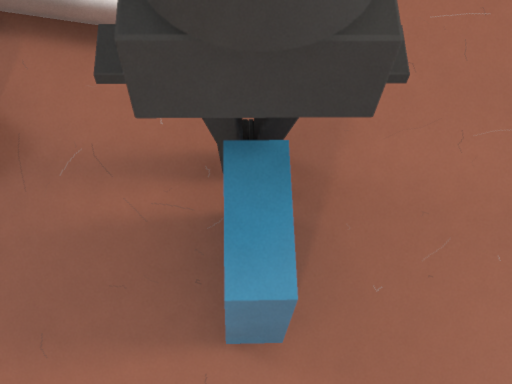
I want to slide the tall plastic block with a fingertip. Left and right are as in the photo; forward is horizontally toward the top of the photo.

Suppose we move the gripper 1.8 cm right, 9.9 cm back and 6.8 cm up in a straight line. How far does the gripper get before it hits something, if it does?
About 1.8 cm
